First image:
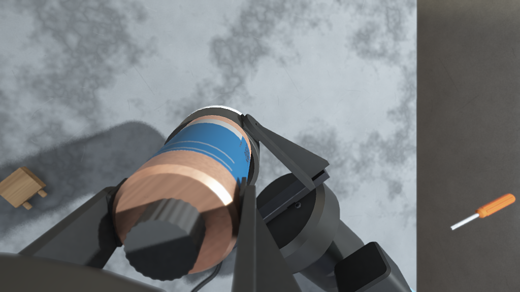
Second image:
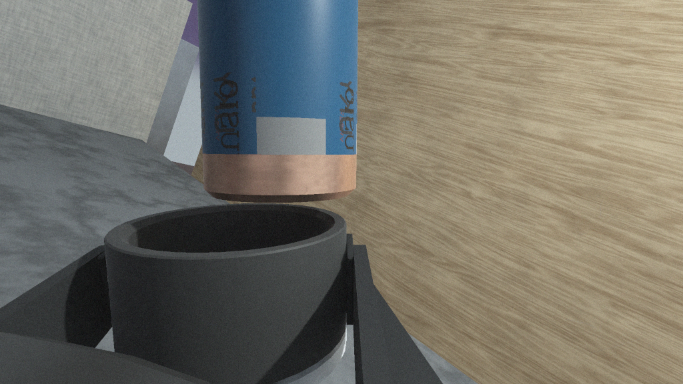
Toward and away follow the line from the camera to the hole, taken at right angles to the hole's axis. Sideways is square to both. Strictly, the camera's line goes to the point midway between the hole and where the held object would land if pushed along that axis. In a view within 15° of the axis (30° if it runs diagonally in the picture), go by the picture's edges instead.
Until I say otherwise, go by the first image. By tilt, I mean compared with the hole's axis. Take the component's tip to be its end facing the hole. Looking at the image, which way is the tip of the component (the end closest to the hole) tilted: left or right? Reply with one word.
right
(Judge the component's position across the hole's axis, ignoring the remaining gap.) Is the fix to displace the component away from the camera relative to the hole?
Yes
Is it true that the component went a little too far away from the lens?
No
